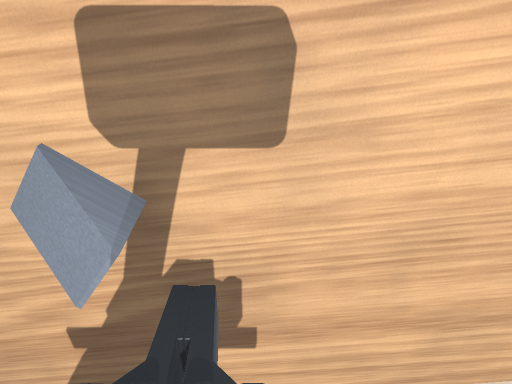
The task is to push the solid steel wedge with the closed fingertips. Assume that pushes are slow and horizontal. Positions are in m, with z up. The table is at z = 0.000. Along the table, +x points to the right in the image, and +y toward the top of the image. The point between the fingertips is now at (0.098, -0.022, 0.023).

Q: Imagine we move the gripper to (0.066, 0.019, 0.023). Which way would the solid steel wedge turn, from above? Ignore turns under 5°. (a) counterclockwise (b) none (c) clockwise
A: a

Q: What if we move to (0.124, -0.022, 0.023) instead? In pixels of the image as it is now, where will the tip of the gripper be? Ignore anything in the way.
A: (262, 305)

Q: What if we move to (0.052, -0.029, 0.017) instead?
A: (90, 307)

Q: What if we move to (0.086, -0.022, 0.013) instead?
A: (170, 287)
